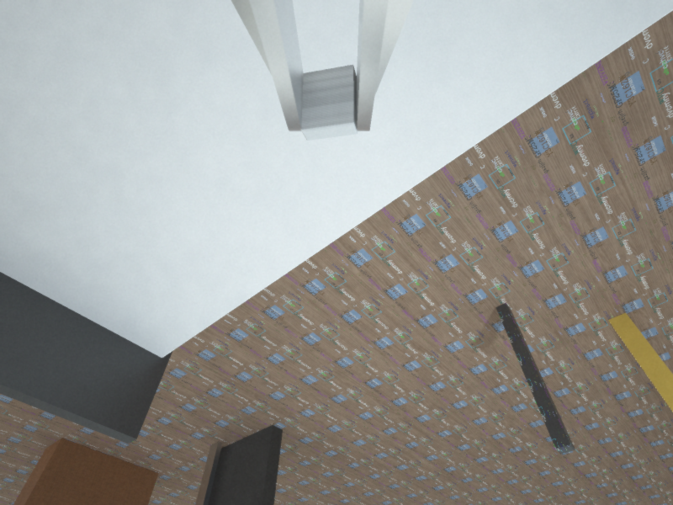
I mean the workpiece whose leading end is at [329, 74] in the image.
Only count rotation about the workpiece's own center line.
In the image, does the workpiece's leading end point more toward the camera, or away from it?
Away

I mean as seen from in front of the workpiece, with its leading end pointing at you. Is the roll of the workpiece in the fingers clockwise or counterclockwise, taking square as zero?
Clockwise

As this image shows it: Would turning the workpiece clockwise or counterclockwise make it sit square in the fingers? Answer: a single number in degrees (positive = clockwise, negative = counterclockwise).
+12
